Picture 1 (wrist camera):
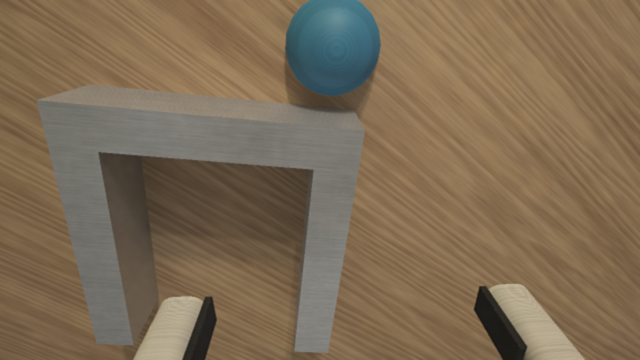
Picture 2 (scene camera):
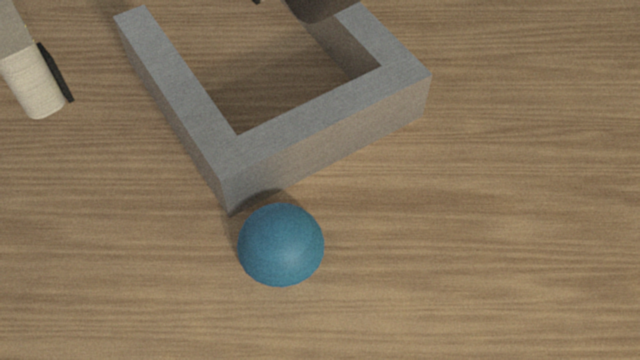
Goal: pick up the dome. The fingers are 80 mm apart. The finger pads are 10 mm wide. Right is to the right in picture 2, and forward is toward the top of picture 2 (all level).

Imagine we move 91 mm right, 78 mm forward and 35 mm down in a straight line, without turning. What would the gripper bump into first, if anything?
Nothing
